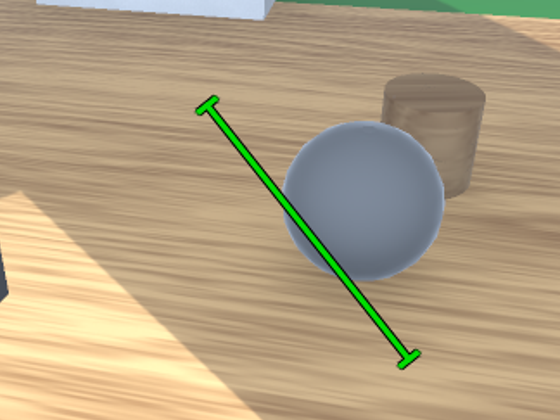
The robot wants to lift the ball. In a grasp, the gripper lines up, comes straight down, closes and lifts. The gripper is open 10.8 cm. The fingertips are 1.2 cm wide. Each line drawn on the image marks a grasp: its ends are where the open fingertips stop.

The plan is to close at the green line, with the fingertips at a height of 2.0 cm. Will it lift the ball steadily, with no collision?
No
